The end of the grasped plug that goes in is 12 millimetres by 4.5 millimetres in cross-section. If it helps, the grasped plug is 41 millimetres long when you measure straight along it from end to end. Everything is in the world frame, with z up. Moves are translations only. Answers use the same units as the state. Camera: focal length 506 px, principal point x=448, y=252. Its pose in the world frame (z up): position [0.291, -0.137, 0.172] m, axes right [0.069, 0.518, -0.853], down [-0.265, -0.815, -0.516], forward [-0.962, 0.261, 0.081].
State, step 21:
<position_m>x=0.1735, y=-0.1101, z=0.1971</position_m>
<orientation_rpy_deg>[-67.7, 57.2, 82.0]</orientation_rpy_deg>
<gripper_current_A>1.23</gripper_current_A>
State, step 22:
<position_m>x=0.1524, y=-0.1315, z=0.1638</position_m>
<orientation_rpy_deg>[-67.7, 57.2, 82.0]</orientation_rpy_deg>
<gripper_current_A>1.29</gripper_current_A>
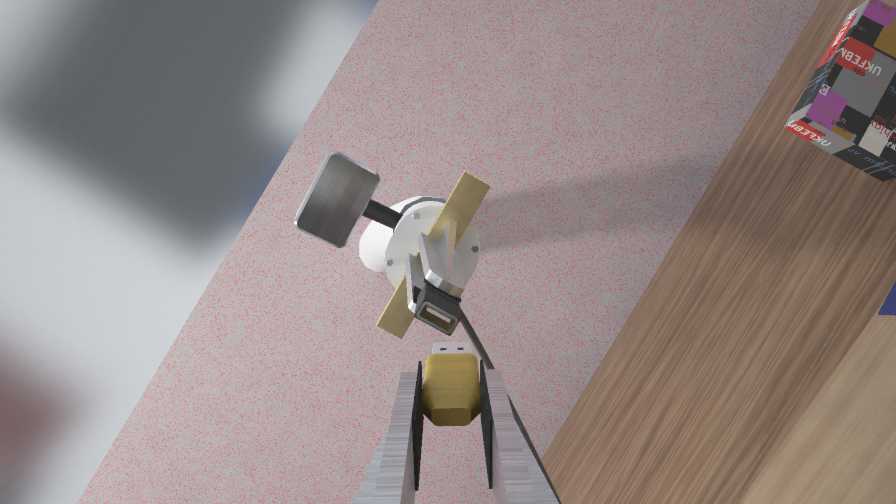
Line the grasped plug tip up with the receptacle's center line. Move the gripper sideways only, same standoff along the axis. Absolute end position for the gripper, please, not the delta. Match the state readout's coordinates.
x=0.1527, y=-0.1333, z=0.1690
